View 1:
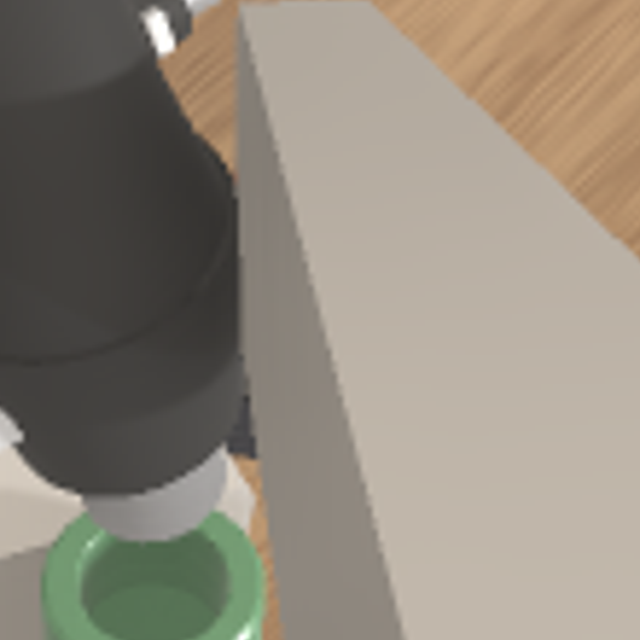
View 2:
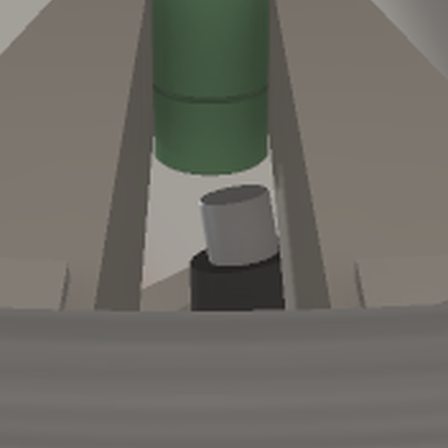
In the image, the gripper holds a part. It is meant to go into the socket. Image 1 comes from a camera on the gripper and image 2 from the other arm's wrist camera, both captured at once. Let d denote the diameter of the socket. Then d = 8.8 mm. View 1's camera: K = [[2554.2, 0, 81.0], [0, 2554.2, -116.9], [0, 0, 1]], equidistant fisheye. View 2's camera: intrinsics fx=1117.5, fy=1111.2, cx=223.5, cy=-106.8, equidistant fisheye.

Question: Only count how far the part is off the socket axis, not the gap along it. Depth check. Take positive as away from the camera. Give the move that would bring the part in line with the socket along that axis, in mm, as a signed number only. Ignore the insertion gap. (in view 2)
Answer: -1.4
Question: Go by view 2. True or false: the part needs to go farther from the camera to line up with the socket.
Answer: False
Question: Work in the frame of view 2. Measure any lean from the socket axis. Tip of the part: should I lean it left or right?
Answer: Right.
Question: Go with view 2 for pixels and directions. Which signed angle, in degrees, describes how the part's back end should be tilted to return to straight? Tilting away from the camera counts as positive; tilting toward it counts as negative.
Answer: +10°
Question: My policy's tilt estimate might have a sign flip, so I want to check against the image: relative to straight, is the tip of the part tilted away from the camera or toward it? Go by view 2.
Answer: The tip is tilted away from the camera.
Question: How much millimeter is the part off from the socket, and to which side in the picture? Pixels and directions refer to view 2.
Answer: 2.5 mm to the right
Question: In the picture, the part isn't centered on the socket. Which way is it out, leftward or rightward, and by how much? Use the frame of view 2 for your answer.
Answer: Rightward, 2.5 mm
